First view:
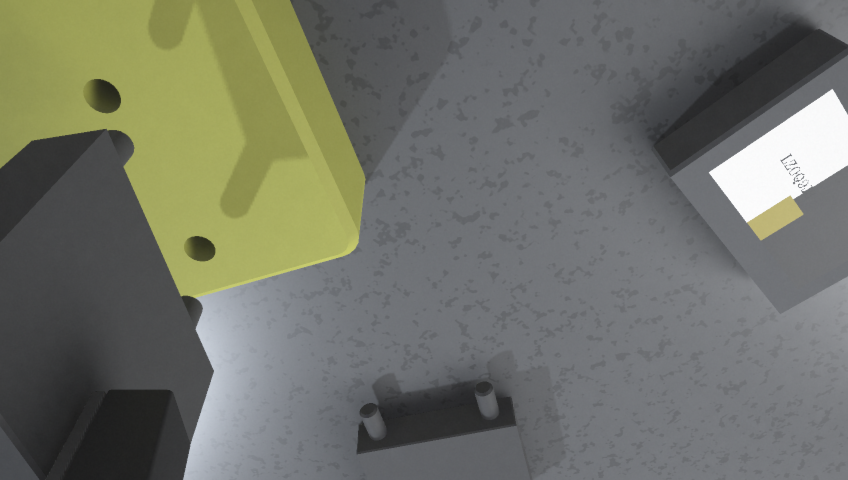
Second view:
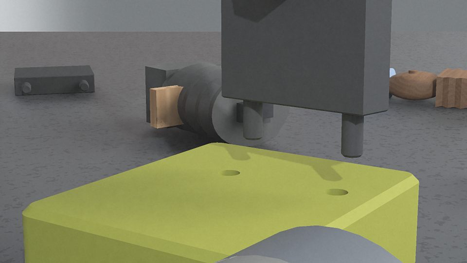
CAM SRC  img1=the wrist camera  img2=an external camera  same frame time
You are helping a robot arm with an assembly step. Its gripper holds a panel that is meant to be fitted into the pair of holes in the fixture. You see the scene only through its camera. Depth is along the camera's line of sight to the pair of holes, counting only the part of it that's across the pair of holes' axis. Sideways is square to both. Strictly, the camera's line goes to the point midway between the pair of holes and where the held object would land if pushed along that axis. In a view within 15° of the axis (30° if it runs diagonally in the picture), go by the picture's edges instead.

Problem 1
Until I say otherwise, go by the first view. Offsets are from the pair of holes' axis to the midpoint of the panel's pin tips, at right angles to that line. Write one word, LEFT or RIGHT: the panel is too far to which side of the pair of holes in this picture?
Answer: RIGHT

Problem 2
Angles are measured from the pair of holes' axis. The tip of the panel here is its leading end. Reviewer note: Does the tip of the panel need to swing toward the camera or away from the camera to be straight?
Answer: The tip needs to swing 2° toward the camera.

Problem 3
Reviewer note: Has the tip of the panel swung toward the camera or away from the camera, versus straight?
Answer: The tip has swung 2° away from the camera.

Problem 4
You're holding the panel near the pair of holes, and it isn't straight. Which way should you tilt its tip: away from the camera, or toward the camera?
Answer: toward

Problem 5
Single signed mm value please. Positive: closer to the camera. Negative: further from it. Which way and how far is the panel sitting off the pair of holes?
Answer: -2.1

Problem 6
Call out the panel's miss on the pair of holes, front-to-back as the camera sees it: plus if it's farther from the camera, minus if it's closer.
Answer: +2.1 mm

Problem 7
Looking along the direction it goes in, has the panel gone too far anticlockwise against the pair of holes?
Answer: No

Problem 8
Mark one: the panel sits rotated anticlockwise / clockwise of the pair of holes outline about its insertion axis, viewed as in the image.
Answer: clockwise

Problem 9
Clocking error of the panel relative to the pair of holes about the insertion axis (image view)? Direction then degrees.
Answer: CW 10 deg
